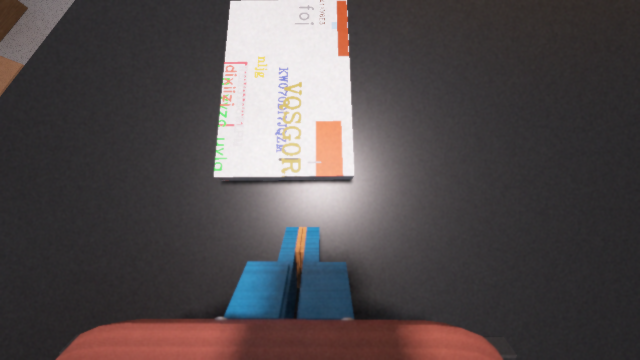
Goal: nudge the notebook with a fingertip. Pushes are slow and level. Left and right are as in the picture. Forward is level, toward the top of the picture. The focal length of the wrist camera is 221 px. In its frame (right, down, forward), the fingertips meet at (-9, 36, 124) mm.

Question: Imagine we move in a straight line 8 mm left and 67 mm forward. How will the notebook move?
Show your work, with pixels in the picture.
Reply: The push goes from (303, 244) to (292, 133).
In the picture, it goes mostly up.
The center of mass is at (287, 85).
The push's line passes through the center of mass.
Pushing up, through the center of mass, slides it with almost no turn.
Answer: It slides along with almost no turn.
